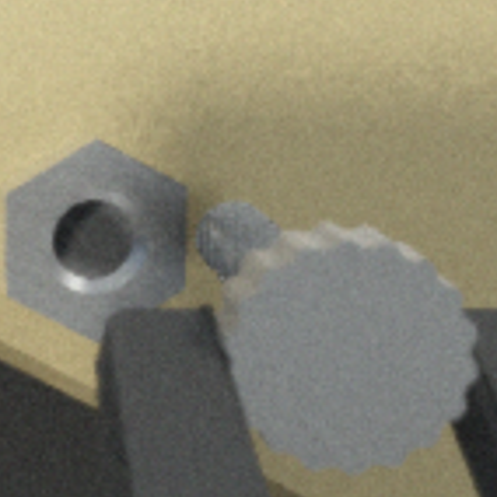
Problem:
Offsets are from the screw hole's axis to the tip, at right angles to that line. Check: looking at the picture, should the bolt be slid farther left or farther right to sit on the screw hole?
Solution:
Farther left

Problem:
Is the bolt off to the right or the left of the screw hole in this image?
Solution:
The right

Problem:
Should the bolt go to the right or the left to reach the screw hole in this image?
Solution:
The left

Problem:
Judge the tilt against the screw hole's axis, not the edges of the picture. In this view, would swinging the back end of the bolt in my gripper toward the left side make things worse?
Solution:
Yes

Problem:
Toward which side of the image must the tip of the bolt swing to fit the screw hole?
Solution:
Left
